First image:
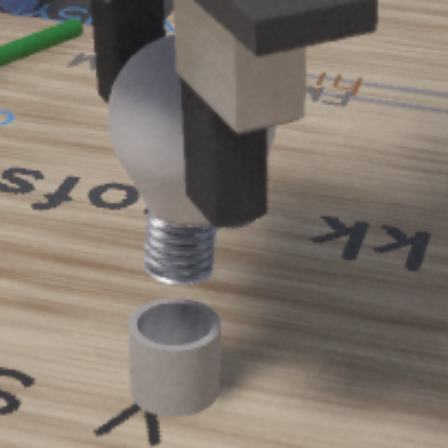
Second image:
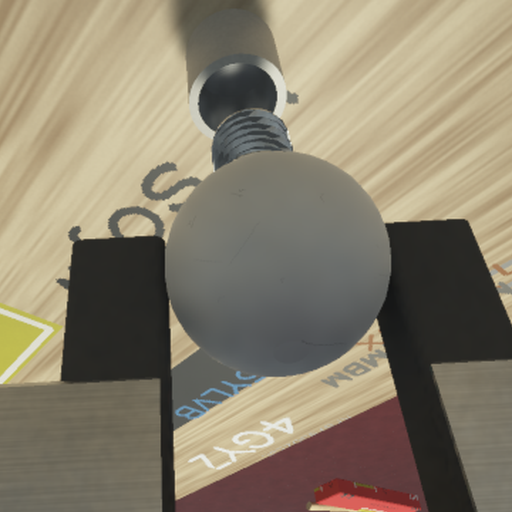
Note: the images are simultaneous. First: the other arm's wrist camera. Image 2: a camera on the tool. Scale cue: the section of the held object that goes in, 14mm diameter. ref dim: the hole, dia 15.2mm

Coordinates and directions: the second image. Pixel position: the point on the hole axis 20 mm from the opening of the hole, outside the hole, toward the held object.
(247, 169)
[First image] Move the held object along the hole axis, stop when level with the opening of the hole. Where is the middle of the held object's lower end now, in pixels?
(178, 325)
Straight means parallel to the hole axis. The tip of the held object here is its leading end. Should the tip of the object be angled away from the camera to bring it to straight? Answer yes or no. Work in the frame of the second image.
no
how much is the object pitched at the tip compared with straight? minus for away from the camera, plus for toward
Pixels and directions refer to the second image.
-5°
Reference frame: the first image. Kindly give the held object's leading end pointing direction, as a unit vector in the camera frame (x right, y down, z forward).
[-0.12, 0.83, 0.54]
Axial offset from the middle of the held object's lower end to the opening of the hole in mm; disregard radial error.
13.3 mm
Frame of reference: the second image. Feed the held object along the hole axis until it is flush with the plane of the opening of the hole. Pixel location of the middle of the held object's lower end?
(242, 100)
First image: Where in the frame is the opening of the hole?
(174, 323)
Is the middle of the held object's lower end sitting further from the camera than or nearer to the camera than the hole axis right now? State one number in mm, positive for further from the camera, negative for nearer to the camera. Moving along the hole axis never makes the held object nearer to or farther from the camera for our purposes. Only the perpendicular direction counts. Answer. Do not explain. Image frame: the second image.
-0.1
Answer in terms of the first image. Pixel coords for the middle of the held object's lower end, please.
(177, 269)
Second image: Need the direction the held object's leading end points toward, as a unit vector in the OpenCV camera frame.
[-0.04, -0.77, 0.64]
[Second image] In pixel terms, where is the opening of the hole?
(237, 102)
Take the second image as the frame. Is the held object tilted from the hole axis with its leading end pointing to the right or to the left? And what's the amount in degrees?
Left, 1°
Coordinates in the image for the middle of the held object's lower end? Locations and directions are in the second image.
(249, 143)
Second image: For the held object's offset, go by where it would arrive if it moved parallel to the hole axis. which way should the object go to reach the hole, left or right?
left
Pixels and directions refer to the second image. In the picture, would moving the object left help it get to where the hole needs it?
Yes
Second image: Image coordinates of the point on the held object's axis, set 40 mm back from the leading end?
(282, 309)
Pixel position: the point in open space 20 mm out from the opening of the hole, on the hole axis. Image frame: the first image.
(174, 238)
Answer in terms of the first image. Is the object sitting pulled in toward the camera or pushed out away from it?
Pulled in toward the camera, 0.8 mm.
